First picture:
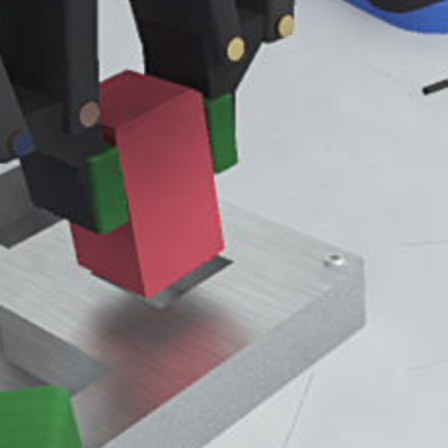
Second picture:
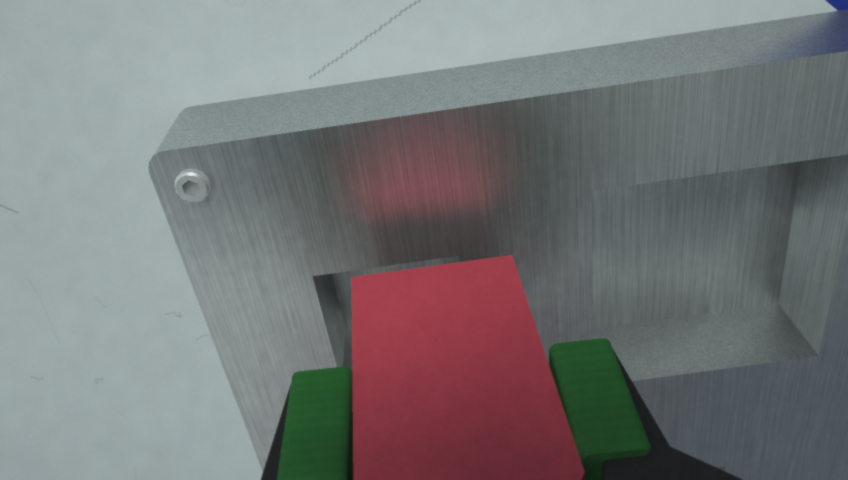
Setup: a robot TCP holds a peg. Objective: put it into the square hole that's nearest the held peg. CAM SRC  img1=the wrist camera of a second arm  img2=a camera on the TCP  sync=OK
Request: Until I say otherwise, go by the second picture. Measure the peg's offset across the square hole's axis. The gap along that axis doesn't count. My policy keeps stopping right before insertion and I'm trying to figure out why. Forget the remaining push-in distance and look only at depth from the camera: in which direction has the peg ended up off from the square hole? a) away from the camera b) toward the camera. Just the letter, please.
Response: b

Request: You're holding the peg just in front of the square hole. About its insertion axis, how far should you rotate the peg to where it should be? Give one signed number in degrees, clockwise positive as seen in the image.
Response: -2°

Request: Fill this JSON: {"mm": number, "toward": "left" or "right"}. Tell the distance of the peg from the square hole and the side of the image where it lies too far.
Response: {"mm": 6.3, "toward": "right"}

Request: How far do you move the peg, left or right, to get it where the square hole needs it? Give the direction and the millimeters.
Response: 6.3 mm left

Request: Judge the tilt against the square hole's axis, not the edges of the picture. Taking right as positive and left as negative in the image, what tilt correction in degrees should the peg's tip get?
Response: 2°

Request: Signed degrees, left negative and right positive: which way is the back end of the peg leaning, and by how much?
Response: +2°

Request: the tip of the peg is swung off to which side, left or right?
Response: left

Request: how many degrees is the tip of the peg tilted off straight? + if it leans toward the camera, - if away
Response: +2°
